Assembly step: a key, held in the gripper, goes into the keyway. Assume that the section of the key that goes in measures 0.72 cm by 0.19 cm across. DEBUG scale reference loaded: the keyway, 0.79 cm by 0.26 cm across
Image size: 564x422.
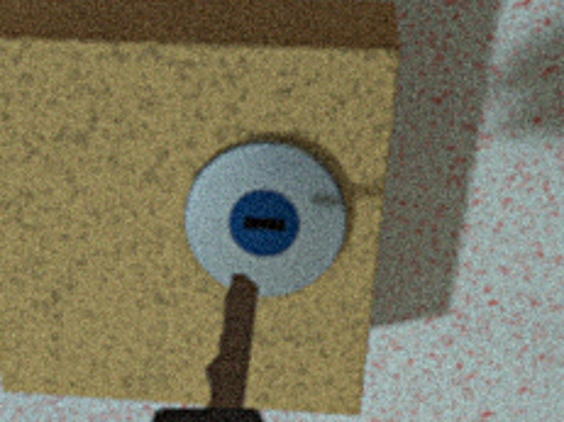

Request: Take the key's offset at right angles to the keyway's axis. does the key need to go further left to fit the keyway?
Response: no
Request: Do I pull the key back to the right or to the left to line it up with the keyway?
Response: right
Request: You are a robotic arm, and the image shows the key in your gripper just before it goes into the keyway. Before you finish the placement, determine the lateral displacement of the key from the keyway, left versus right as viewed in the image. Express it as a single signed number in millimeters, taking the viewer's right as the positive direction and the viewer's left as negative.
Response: -2.4 mm
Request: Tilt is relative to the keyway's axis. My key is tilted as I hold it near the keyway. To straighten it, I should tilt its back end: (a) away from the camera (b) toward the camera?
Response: b
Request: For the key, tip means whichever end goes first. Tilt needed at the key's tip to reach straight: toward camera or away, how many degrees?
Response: Away, 14°
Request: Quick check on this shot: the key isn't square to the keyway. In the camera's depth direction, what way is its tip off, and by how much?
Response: Toward the camera, 14°
